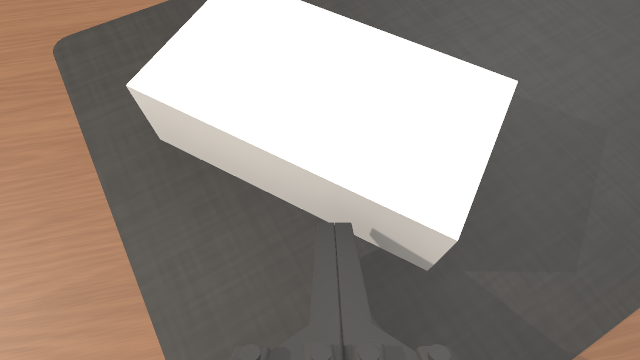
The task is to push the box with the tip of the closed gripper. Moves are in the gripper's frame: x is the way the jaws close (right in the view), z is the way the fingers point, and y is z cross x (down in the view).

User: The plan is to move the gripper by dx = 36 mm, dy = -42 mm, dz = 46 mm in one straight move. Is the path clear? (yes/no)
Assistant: no
